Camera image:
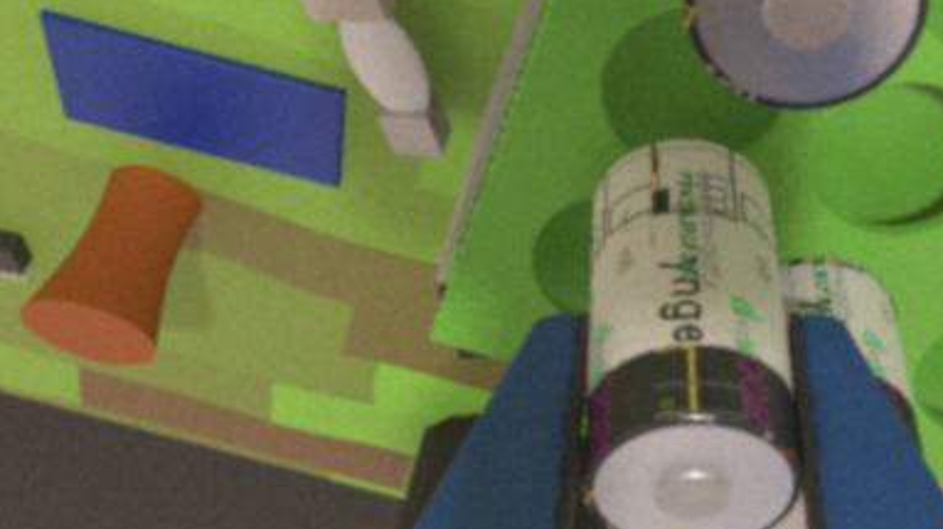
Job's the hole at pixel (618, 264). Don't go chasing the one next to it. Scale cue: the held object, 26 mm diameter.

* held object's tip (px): [681, 206]
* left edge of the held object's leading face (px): [594, 204]
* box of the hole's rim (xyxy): [531, 193, 704, 331]
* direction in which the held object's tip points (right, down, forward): [-0.03, -0.62, 0.79]
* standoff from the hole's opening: 0.0016 m
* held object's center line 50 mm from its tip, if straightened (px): [679, 456]
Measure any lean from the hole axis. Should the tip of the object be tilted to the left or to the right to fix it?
The tip should be tilted to the right.
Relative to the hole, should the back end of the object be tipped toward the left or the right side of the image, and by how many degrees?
Toward the left side, 2 degrees
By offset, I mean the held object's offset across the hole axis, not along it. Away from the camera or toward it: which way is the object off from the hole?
toward
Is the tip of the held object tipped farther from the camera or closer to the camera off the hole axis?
closer
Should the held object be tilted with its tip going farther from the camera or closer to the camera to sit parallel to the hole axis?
farther
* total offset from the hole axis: 0.0157 m
